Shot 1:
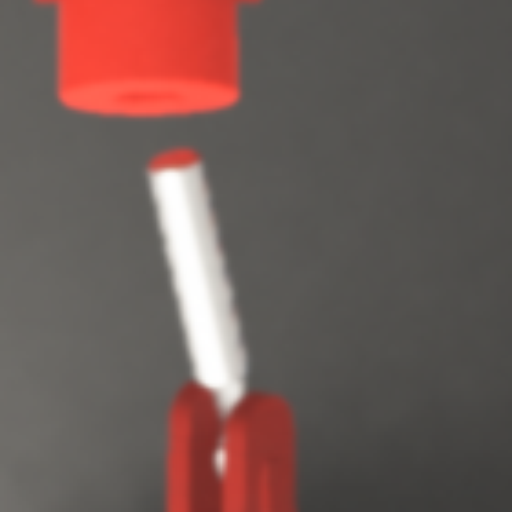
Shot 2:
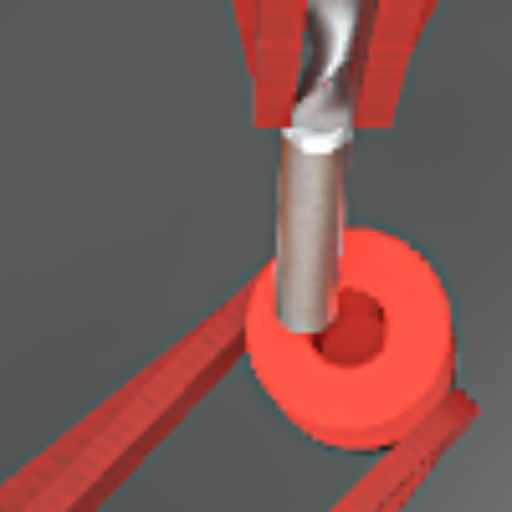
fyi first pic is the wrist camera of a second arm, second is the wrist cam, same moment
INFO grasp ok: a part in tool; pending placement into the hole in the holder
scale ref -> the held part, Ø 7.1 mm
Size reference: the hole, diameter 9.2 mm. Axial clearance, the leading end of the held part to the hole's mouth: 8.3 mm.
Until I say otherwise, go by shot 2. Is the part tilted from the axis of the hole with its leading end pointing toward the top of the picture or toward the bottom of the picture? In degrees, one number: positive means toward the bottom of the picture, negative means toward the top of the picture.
27

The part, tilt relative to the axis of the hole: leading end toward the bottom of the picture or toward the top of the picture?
Down

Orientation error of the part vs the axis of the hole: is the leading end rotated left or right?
Left

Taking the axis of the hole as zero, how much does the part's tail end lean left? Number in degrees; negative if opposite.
-8

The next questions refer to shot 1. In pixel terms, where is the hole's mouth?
[149, 99]

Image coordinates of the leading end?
[173, 158]

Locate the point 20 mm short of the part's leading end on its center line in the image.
[205, 298]

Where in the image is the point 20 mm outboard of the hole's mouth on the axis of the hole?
[151, 250]

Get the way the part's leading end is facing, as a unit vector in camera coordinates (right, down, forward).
[-0.23, -0.95, -0.20]

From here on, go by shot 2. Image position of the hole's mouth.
[347, 325]

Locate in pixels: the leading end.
[304, 312]

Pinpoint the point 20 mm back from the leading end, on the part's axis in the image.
[312, 195]

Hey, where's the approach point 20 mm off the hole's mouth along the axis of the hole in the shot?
[331, 290]

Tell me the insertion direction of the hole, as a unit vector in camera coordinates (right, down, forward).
[0.15, 0.26, 0.95]

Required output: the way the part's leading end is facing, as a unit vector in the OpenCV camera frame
[-0.01, 0.67, 0.74]

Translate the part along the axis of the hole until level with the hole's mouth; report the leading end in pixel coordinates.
[311, 326]

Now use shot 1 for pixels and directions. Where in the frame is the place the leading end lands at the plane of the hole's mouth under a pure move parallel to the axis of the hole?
[172, 95]

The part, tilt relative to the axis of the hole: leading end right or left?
Left

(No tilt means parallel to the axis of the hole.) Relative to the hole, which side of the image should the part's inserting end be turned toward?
Right
